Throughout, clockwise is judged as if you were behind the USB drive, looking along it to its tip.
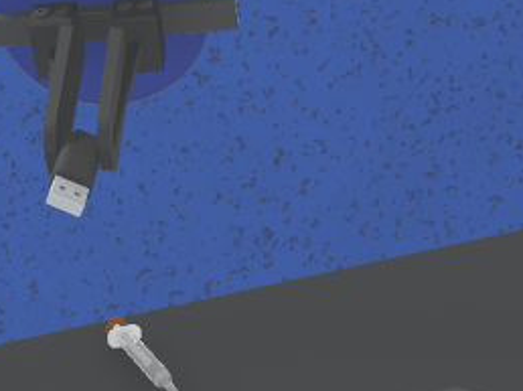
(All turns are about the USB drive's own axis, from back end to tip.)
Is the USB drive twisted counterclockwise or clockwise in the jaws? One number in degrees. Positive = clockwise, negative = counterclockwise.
-28.5
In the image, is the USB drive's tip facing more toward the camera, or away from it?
toward
